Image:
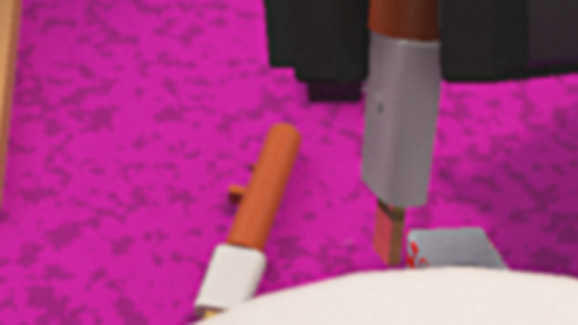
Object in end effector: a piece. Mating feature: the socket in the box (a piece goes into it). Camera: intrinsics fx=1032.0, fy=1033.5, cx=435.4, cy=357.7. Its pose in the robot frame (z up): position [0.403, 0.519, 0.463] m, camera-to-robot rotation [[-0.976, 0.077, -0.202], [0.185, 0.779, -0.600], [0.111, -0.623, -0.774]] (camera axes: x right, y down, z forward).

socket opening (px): [469, 272]
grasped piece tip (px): [386, 256]
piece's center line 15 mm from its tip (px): [399, 123]
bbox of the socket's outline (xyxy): [455, 262, 484, 282]
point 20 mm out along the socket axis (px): [478, 93]
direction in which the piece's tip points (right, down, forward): [-0.12, 0.85, 0.51]
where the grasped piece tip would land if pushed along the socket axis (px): [385, 278]
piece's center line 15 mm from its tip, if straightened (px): [387, 120]
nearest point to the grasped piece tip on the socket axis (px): [470, 251]
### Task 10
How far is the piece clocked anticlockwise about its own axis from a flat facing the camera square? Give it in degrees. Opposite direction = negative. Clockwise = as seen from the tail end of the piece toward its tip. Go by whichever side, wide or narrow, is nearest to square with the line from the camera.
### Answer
+23
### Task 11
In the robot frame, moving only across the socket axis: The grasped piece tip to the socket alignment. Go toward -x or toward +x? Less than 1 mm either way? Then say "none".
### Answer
-x
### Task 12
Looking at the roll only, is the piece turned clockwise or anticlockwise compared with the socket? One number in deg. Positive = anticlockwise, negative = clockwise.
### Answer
+12
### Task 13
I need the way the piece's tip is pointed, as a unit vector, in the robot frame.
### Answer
[0.08, 0.34, -0.94]
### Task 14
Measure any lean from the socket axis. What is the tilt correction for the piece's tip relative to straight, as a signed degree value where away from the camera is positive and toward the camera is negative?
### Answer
-2°
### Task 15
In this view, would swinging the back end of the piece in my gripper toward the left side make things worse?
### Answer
No
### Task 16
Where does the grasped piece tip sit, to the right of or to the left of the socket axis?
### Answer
left
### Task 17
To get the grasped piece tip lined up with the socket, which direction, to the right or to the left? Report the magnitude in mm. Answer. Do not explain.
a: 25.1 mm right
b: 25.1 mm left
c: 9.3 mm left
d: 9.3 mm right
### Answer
d
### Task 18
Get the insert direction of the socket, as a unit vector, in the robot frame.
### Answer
[0.00, 0.39, -0.92]
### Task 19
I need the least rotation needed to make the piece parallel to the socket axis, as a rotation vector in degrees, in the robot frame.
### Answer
[3, 4, 2]
